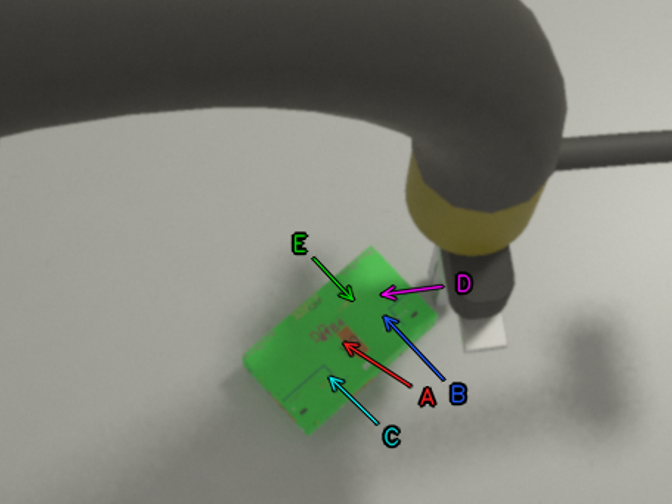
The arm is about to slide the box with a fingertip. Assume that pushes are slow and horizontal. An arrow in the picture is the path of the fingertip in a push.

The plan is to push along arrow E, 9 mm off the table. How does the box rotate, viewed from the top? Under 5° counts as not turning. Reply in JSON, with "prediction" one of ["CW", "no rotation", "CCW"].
{"prediction": "CW"}
